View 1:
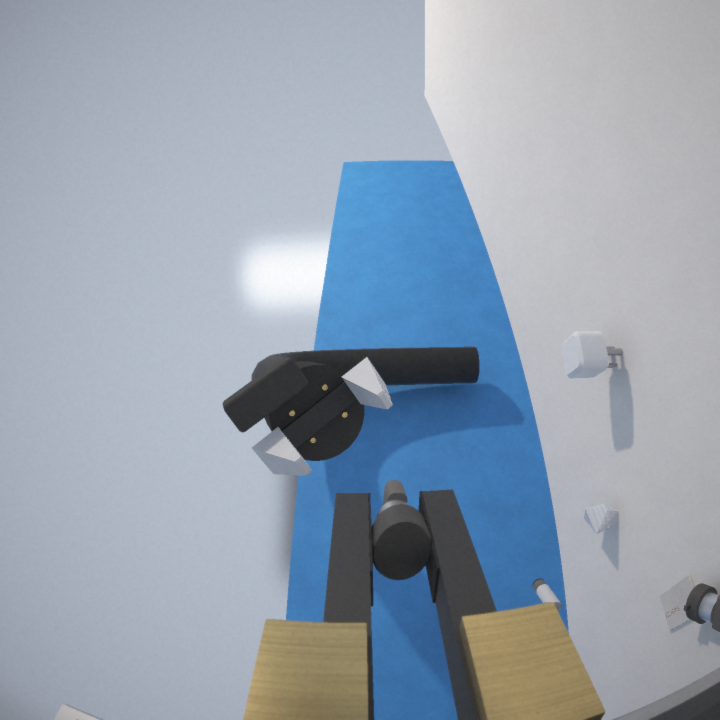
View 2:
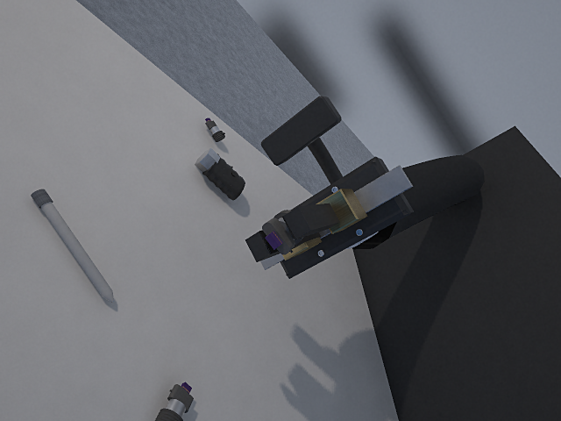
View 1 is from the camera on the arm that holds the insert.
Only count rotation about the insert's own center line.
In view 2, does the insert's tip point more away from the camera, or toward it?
Toward
